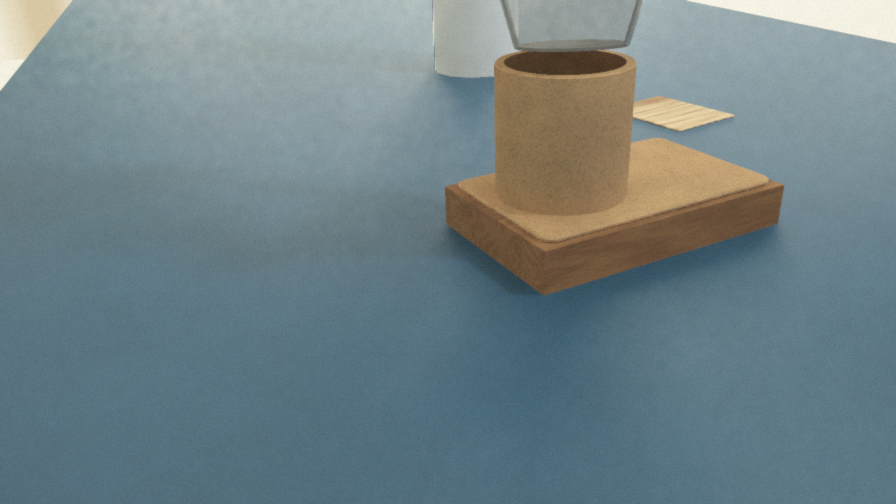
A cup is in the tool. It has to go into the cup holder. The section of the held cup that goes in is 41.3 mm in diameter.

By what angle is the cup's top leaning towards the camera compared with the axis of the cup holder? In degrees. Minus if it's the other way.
-6
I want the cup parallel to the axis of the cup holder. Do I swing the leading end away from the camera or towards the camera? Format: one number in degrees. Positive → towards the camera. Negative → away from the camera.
-6
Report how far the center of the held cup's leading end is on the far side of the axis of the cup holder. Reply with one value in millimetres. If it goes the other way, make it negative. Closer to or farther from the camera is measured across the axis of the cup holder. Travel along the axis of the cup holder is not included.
1.6
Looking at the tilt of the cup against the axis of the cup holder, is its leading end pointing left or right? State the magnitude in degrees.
1° right
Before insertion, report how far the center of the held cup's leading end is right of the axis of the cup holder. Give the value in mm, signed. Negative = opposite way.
2.2
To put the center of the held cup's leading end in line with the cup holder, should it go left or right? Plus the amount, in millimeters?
2.2 mm left
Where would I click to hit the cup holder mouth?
(564, 61)
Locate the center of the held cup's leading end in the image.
(571, 46)
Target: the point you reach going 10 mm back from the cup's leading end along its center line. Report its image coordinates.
(571, 17)
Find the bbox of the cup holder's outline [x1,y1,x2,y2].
[504, 48, 626, 75]
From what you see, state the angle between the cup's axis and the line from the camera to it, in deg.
85
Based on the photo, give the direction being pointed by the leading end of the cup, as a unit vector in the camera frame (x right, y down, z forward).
[0.04, 0.94, 0.33]
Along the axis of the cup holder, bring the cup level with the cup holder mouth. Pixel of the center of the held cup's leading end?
(570, 60)
